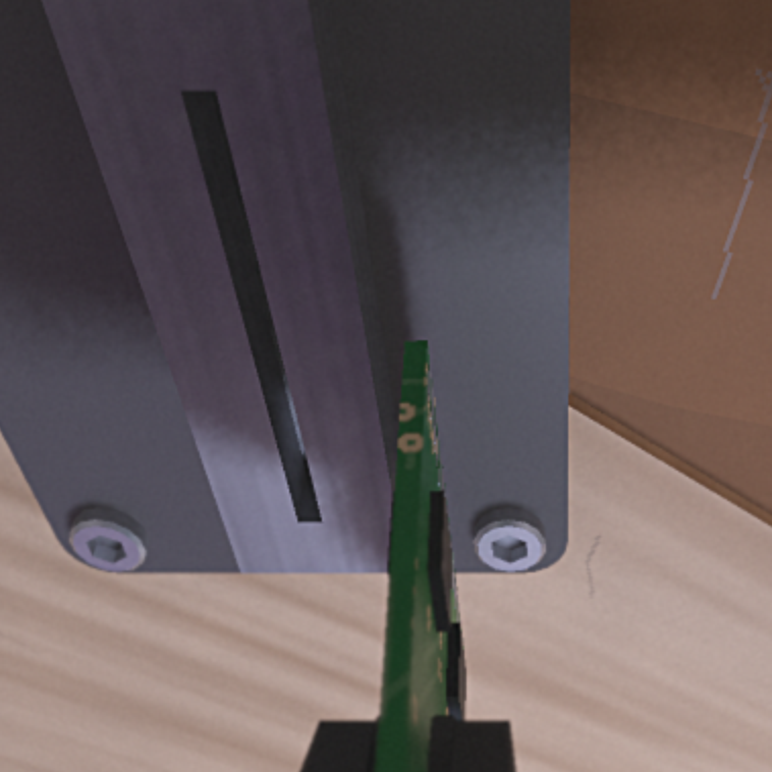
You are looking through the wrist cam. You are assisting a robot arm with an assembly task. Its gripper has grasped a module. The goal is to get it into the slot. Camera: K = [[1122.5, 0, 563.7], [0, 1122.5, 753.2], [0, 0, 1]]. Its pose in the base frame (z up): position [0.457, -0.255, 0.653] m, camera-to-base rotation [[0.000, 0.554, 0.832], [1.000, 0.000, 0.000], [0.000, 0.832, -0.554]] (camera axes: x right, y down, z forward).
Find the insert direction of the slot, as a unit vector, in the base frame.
[0.00, 0.00, -1.00]
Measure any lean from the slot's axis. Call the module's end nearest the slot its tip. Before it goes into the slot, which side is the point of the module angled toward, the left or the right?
It's angled toward the left.
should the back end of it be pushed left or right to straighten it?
left
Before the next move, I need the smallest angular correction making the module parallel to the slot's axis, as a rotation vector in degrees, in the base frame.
[2, 0, 0]
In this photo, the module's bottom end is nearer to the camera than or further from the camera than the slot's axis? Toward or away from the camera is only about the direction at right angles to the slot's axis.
Further
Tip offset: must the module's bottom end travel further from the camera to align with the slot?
No
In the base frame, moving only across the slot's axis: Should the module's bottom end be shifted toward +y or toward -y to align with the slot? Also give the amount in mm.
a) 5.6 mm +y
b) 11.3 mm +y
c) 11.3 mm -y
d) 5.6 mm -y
c
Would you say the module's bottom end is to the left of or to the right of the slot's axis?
Right
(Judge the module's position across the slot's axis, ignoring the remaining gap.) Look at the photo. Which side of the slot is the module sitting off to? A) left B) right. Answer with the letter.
B
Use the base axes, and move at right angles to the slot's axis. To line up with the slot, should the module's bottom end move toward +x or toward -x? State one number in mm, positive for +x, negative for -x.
-15.5
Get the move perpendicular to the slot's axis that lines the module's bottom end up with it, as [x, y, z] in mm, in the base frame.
[-15.5, -11.3, 0.0]
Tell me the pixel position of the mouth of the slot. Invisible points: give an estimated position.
(264, 345)
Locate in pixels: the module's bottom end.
(439, 517)
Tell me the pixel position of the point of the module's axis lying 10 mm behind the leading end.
(435, 610)
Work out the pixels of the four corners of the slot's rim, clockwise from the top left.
(180, 91), (216, 91), (322, 522), (297, 522)
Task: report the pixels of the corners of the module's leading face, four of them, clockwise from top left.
(404, 339), (427, 338), (464, 648), (447, 649)
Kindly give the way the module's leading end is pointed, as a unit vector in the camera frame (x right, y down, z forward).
[-0.04, -0.84, 0.55]
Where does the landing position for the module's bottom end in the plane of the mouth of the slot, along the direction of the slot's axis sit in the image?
(440, 503)
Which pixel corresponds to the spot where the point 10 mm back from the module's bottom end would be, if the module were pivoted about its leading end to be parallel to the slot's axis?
(431, 609)
